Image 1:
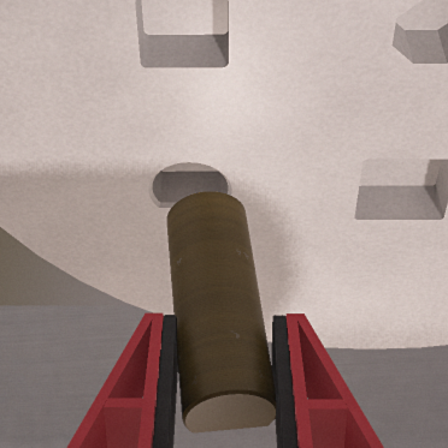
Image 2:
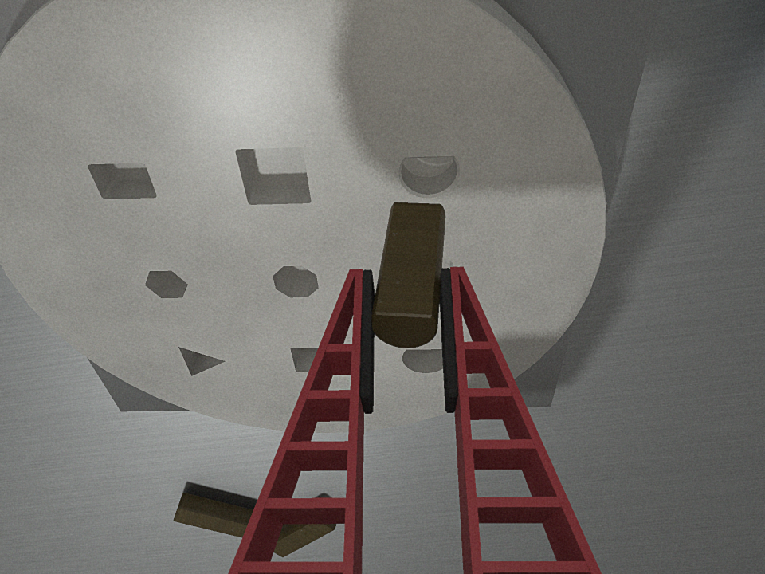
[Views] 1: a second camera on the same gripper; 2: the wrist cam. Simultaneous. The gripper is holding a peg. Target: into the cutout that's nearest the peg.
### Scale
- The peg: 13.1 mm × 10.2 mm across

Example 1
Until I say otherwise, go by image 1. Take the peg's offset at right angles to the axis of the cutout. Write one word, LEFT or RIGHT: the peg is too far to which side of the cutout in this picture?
RIGHT
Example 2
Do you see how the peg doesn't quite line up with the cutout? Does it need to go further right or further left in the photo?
It needs to go further left.
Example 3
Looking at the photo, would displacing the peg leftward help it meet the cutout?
Yes
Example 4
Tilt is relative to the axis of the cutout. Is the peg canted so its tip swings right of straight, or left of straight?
Left
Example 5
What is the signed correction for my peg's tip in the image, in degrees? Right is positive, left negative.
6°
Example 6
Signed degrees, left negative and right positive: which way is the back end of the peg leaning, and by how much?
+6°
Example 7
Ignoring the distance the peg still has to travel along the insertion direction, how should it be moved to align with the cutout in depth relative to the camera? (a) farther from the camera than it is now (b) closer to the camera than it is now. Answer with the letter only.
a
